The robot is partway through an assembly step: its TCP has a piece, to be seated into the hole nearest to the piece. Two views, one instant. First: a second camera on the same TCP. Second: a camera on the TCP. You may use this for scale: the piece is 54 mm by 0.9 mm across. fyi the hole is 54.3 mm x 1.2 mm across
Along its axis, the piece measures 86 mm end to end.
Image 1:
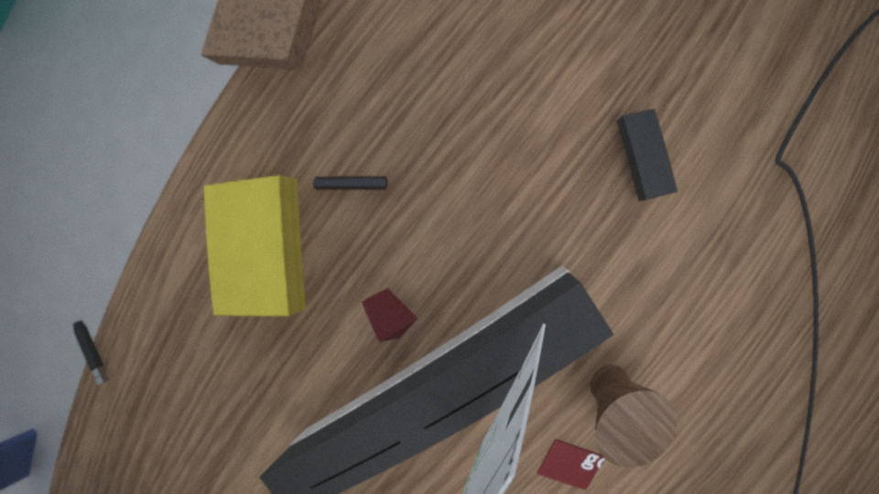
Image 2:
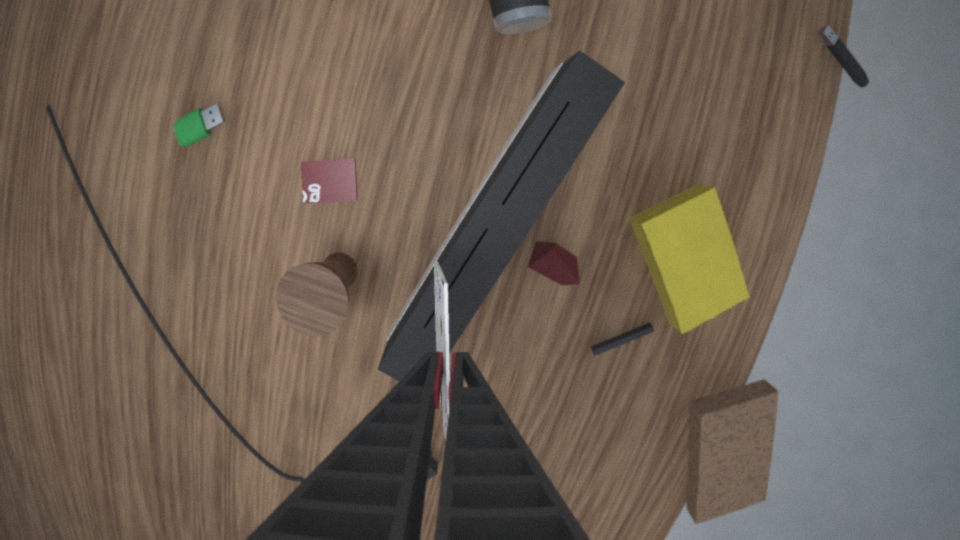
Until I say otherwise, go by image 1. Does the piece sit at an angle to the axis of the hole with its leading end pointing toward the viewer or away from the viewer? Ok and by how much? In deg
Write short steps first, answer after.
If it were straight, the piece would be seen about 20° from end-on
It's seen about 27° from end-on
Its rear end leans 27 - 20 = 7° away from the viewer, so its leading end points toward the viewer
Answer: toward, 7 degrees

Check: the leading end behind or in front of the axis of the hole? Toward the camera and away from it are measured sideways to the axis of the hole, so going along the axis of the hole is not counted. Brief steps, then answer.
Image 1: leading end at (512, 388), hole at (478, 397)
Image 2: leading end at (436, 320), hole at (454, 279)
Let g be the gap along the axis, d the offset away from image 1's camera, and s the offset to the right in image 1
s ≈ 12.3 mm
In image 1 it looks -5.2 mm out along the axis: 0.37 g + 0.92 d - 0.08 s = -5.2
In image 2 it looks 17.9 mm out along the axis: 0.26 g - 0.9 d + 0.36 s = 17.9
Solving: g = 15.0 mm, d = -10.6 mm
Answer: in front

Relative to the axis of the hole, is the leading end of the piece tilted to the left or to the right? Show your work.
Leading end at (512, 388)
50 mm back along its center line: (487, 467)
If it were straight, that would be at (512, 454)
The difference has a component of 23.6 px to the left
At about 3.84 px/mm, that's 23.6 / 3.84 = 6.1 mm
Its rear end leans asin(6.1 / 50) = 7° that way, so its leading end points to the right
Answer: right

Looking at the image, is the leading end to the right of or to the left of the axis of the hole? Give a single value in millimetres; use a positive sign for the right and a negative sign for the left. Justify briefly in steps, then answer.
Leading end at (512, 388), hole at (478, 397)
Gap along the axis ≈ 15.3 mm
Pushed straight in, it lands at (512, 374)
Its miss has a component of 31.1 px to the right
Scale that way ≈ 2.54 px/mm
Offset = 31.1 / 2.54 = 12.2 mm
Answer: +12.2

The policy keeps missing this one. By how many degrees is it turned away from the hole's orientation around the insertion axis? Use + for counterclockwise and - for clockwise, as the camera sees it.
32°

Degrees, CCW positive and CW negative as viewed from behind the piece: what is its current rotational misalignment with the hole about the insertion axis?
32°
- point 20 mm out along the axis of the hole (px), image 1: (475, 417)
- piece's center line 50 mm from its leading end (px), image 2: (441, 350)
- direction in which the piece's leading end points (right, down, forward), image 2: [-0.12, -0.10, 0.99]
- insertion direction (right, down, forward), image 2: [-0.04, -0.24, 0.97]
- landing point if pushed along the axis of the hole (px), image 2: (437, 309)

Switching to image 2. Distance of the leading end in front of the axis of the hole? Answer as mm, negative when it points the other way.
-14.9

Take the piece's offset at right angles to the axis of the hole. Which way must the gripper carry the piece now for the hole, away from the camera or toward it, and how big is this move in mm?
Toward the camera, 14.9 mm.
